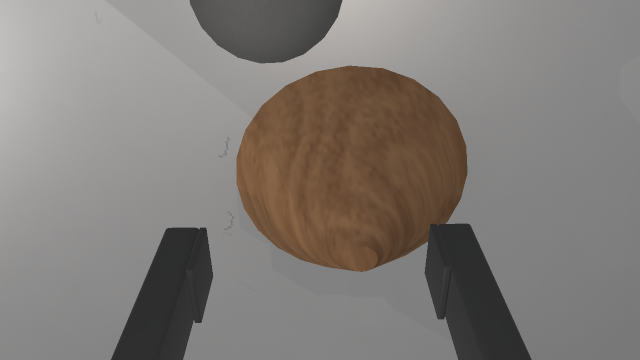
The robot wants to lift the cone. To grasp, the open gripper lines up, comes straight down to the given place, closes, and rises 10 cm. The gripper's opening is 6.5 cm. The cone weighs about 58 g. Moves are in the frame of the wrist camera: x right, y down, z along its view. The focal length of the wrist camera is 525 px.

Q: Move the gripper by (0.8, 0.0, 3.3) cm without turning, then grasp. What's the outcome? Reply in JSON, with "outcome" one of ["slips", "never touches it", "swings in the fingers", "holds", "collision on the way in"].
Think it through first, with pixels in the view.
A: Open fingertips: (250, 239) and (429, 236)
Their height above the table: 1.1 cm
Way in: a finger hits the cone at (434, 221).
Answer: {"outcome": "collision on the way in"}

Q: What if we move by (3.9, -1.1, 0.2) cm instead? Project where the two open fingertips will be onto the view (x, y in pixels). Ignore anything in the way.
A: (339, 215) and (553, 211)
